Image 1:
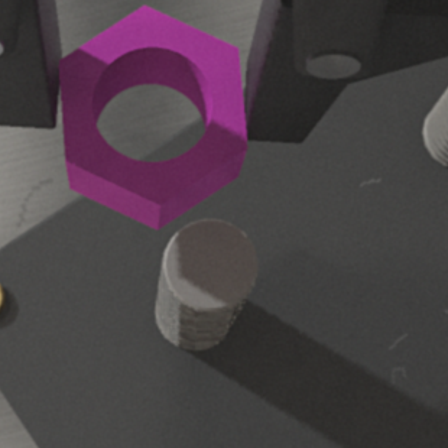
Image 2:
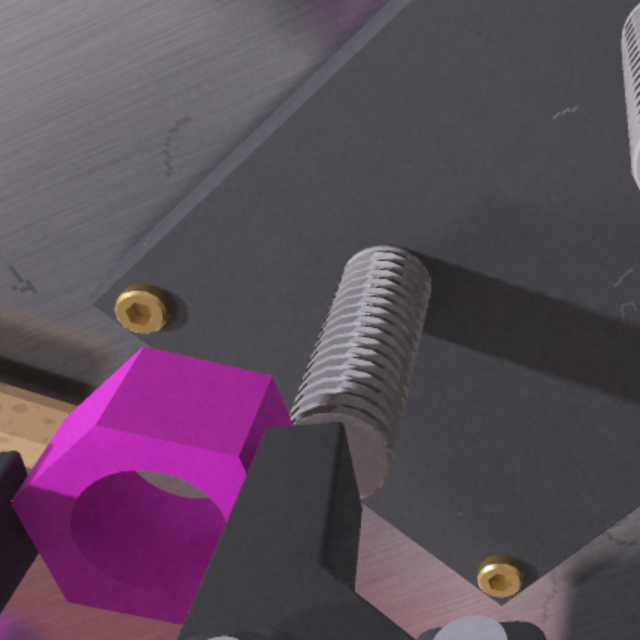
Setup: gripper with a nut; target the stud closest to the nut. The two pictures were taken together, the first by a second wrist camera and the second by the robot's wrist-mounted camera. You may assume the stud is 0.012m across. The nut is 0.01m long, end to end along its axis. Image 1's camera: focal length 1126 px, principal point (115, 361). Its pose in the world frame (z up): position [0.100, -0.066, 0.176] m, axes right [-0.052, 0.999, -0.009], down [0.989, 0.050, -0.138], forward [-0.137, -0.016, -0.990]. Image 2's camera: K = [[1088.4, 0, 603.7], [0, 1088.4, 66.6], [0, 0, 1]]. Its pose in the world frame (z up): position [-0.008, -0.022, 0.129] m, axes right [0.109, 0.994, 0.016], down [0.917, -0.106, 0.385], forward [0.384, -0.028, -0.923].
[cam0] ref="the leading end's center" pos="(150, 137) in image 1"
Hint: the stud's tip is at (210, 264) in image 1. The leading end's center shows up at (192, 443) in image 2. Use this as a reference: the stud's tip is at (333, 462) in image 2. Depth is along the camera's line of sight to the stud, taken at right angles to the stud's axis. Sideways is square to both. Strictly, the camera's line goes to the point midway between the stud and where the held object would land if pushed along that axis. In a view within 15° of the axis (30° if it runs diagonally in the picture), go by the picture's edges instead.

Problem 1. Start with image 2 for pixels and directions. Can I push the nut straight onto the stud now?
No. Shift the nut 13.1 mm to the right and 6.8 mm away from the viewer. Then push it straight on.
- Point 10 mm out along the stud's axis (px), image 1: (217, 244)
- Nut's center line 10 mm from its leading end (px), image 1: (152, 104)
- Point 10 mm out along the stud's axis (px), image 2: (310, 538)
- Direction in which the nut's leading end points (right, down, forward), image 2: [-0.01, -0.38, 0.93]
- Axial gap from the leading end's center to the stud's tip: 9.8 mm
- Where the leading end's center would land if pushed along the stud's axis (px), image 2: (226, 373)
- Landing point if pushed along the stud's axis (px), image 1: (148, 163)
